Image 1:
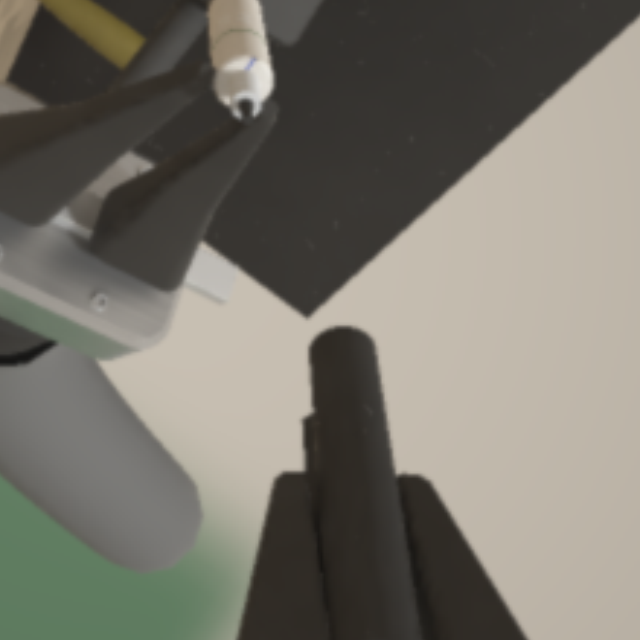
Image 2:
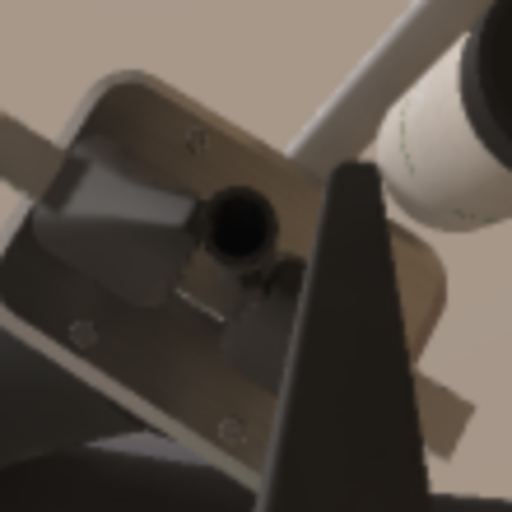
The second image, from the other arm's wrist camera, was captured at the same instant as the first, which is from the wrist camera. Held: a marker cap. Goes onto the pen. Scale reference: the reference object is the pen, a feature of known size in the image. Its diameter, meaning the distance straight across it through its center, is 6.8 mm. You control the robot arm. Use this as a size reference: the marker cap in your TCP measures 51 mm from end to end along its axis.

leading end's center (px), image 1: (342, 350)
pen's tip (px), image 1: (247, 120)
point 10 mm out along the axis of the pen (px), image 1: (251, 147)
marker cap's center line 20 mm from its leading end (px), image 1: (353, 449)
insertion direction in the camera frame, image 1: [0.02, -0.60, 0.80]
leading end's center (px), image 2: (238, 226)
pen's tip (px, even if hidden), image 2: (419, 176)
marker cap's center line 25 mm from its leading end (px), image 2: (241, 242)
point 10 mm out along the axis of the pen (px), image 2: (401, 188)
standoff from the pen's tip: 57 mm
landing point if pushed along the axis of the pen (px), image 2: (276, 176)
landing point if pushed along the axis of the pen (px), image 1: (301, 150)

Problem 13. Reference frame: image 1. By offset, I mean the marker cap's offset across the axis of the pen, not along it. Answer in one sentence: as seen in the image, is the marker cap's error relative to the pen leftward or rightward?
Its error is rightward.

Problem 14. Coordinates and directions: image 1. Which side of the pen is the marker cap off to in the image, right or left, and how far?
Right, 9 mm

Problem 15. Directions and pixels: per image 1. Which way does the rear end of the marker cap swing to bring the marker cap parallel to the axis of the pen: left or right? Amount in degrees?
3 degrees right

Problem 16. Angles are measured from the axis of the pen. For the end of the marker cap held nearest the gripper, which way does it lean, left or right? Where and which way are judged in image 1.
left

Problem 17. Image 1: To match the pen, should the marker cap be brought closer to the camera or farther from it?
Closer

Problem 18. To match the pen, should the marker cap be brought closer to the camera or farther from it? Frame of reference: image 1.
Closer

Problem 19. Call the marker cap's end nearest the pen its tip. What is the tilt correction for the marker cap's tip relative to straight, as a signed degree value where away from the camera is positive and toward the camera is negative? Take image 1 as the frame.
-3°

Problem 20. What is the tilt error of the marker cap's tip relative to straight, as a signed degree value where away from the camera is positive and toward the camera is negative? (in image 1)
+3°
